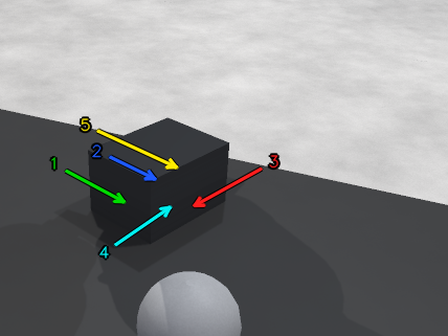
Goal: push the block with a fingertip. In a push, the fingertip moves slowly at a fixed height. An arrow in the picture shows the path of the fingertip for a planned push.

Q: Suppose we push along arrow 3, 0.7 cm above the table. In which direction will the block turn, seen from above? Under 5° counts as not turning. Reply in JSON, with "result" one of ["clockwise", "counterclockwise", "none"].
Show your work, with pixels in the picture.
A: The push goes from (260, 169) to (194, 205).
In the picture, it goes mostly left.
The center of mass is at (159, 176). Projected to the push's height, it's at (159, 195).
The push's line passes below the center of mass.
Pushing left, below the center of mass, turns it clockwise.
Answer: {"result": "clockwise"}
